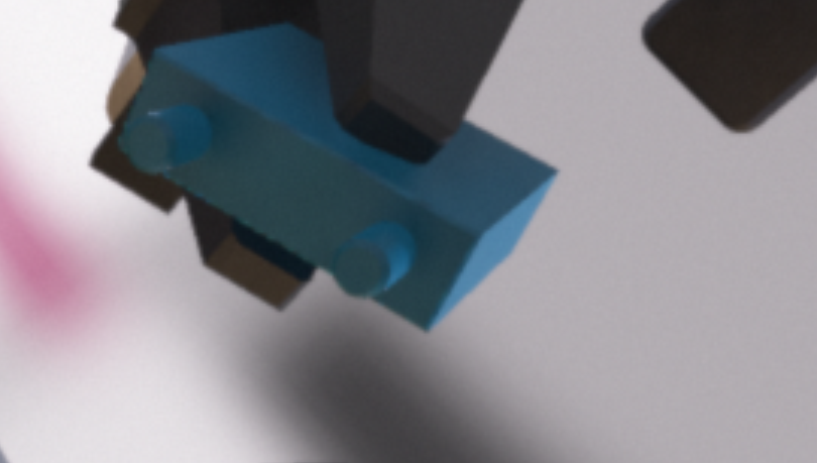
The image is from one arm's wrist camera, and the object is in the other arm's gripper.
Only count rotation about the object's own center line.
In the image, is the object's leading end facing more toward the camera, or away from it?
Toward
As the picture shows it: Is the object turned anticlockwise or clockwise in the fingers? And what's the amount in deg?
Anticlockwise, 17 degrees
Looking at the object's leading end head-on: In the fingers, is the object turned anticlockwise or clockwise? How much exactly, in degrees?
Anticlockwise, 17 degrees
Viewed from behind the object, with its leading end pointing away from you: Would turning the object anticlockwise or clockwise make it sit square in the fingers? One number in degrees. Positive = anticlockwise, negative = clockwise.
17
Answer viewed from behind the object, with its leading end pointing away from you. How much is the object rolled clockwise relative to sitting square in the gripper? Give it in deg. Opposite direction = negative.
17
